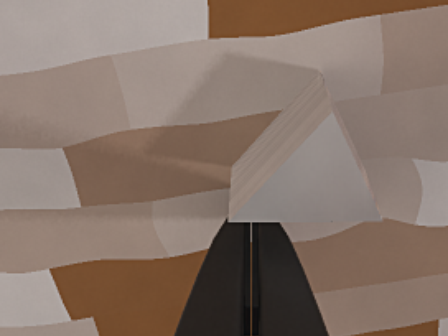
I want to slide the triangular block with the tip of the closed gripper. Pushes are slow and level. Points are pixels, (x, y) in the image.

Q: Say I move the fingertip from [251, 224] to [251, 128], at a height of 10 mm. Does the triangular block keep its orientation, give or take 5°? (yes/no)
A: no
